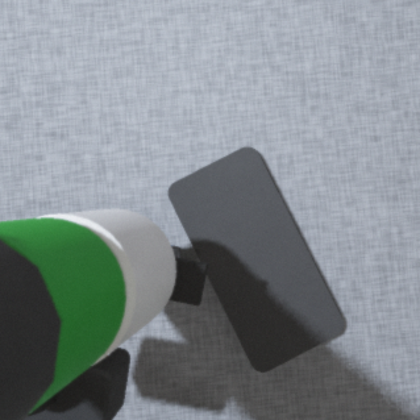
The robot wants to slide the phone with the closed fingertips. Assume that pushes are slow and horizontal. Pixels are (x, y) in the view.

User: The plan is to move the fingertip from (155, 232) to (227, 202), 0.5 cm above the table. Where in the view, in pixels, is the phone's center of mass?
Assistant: (256, 257)

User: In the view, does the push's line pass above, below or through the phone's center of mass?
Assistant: Above it

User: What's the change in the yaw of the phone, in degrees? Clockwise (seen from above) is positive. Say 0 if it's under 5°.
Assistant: 24
